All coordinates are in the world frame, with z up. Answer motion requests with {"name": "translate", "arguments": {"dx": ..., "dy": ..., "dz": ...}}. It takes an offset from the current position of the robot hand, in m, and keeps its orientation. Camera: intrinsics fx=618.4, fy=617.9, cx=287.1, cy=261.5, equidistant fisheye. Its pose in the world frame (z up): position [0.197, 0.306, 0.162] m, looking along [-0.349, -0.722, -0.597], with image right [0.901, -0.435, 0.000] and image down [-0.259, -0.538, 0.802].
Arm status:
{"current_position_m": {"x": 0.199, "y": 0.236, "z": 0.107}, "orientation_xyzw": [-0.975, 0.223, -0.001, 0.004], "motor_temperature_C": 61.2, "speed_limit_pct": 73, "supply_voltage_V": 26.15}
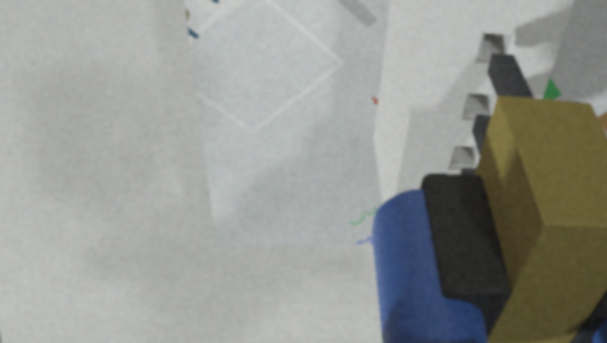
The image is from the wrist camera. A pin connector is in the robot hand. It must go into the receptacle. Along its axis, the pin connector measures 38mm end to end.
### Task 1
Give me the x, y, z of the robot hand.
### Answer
{"x": 0.199, "y": 0.236, "z": 0.107}
